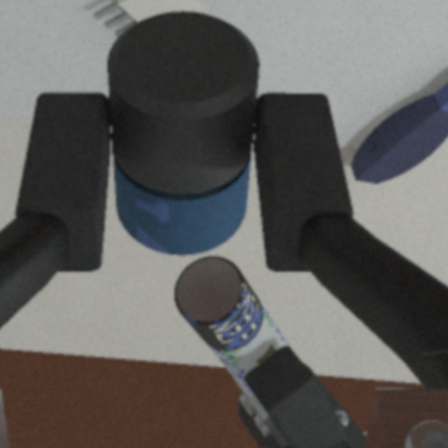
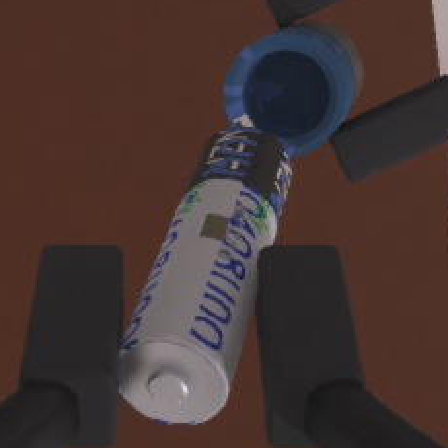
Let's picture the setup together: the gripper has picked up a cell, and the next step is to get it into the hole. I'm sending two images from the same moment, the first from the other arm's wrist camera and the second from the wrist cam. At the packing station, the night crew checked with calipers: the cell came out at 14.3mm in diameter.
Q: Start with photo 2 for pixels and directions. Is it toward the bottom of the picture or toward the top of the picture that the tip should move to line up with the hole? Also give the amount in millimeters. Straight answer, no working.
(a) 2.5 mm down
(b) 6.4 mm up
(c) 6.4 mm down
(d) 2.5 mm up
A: b
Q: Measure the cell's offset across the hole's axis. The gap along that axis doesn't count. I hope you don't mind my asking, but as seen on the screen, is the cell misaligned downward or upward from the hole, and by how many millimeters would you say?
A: Downward, 6.4 mm
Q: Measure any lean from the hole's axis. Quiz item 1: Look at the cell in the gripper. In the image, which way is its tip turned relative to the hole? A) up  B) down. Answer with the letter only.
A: A
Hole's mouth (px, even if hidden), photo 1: (181, 200)
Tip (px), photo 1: (208, 289)
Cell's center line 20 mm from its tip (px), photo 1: (235, 325)
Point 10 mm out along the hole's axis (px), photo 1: (180, 235)
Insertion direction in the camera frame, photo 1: [0.01, -0.68, -0.74]
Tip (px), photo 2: (246, 165)
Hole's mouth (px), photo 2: (284, 95)
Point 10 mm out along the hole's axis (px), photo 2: (275, 103)
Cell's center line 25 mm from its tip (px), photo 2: (212, 260)
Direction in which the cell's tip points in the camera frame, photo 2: [0.23, -0.59, 0.78]
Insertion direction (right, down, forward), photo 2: [0.24, -0.27, 0.93]
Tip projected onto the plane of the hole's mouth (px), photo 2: (280, 131)
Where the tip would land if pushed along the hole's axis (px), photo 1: (213, 185)
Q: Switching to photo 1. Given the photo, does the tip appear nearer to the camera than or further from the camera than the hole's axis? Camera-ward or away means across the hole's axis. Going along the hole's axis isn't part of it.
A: Further
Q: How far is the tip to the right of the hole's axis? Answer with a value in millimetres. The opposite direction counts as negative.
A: 5.4
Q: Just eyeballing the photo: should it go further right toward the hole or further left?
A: It should go further left.
